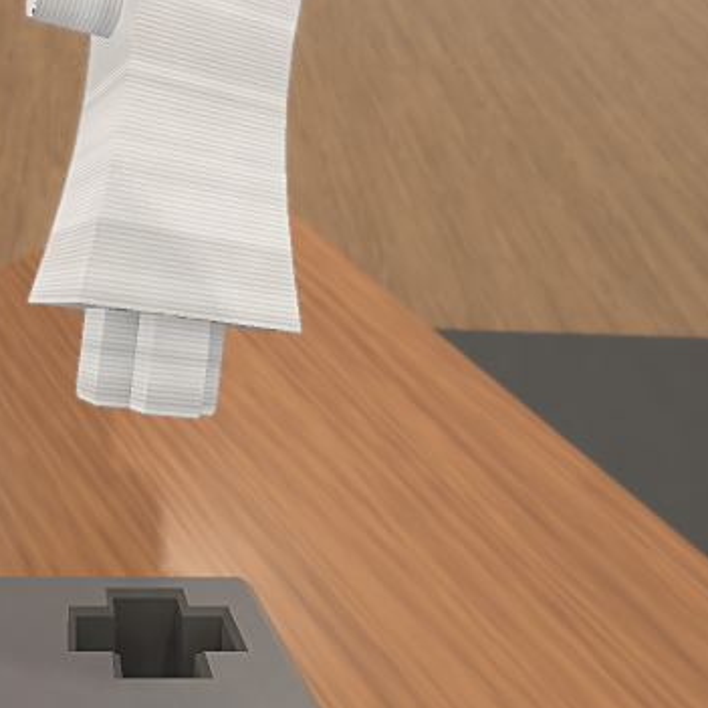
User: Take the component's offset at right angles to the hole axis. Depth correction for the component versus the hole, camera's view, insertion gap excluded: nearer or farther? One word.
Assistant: nearer
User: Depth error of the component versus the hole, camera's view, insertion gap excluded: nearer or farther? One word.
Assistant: farther
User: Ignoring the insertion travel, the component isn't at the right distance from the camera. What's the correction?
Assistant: Bring it closer to the camera.
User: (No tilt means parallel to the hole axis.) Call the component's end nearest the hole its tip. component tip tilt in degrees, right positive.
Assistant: -6
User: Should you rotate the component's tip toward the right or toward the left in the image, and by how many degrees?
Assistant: Toward the right, 6°
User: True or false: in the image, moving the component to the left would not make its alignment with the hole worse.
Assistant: False
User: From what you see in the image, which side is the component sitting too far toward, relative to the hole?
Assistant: The left
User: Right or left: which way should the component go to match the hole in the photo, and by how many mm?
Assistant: Right, 1.0 mm
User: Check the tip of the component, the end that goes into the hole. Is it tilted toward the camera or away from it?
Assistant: Toward the camera
